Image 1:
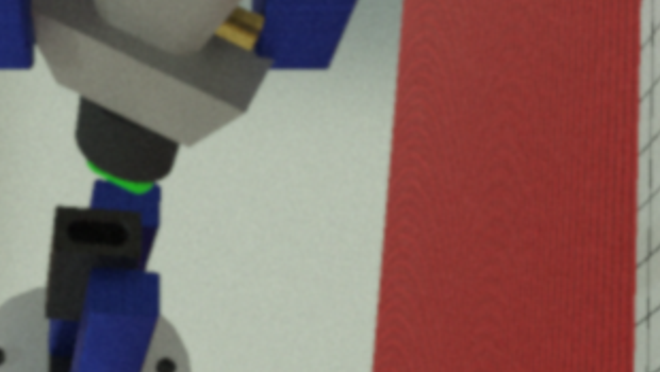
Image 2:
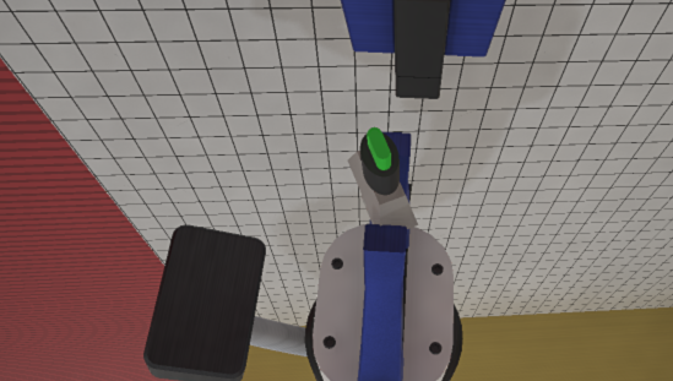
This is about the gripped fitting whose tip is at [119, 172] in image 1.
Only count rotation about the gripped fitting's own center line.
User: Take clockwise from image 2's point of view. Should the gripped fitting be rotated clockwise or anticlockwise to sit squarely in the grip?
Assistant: Clockwise
